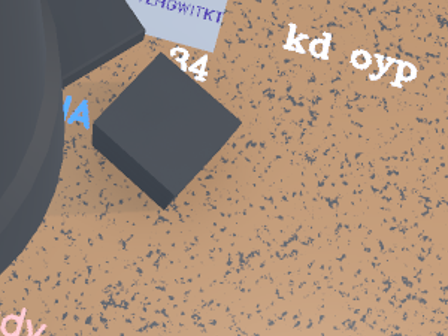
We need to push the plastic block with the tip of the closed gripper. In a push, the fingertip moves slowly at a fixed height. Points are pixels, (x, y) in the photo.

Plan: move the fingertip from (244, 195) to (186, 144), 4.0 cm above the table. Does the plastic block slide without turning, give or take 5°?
Yes
